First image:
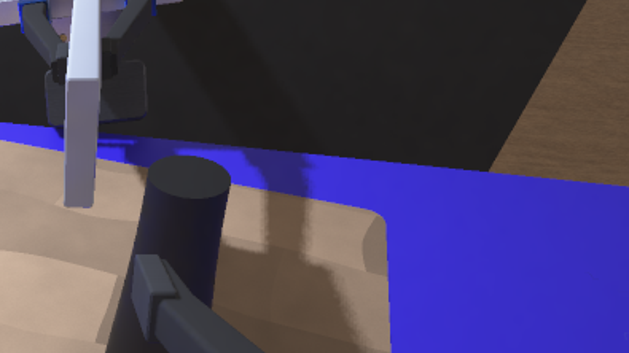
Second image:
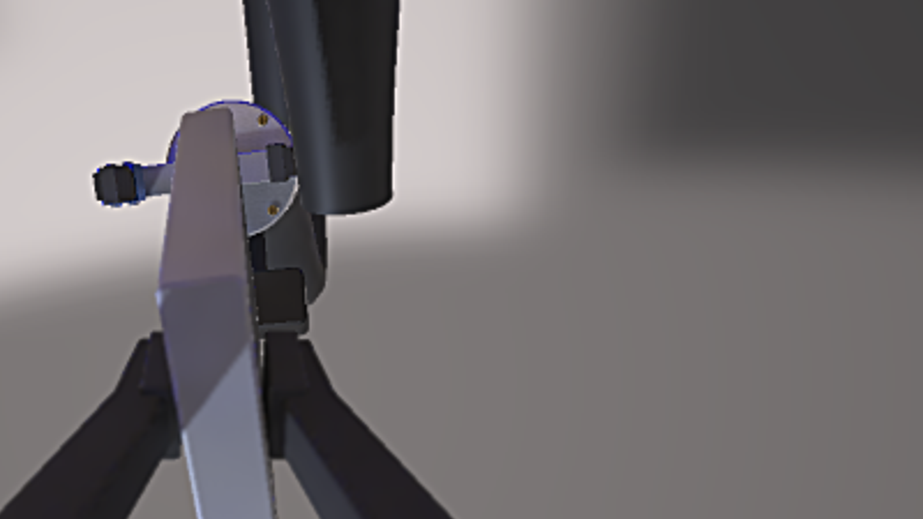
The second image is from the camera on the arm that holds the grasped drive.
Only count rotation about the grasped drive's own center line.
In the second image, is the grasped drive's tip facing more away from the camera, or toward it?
away

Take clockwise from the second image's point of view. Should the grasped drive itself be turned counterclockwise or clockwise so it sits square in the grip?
clockwise

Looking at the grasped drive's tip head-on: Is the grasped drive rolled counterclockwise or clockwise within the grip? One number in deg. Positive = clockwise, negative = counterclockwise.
7.6
